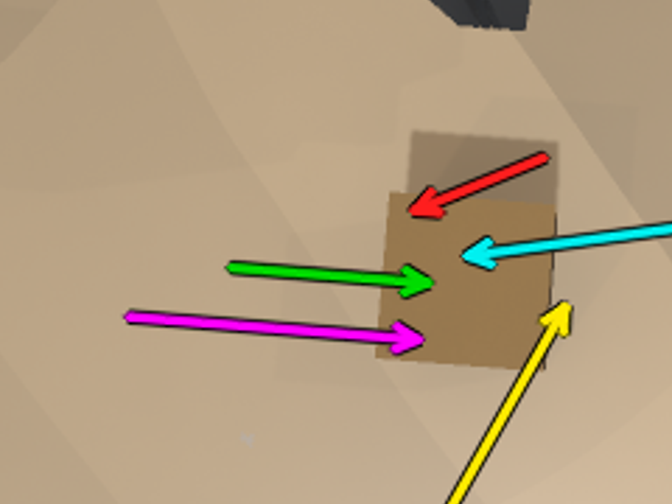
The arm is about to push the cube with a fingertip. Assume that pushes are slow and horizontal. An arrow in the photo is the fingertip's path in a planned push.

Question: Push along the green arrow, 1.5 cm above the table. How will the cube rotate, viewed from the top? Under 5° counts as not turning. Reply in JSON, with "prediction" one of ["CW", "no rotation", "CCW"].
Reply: {"prediction": "no rotation"}

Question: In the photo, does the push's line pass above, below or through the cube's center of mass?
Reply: Through it

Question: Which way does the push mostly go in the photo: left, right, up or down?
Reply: right
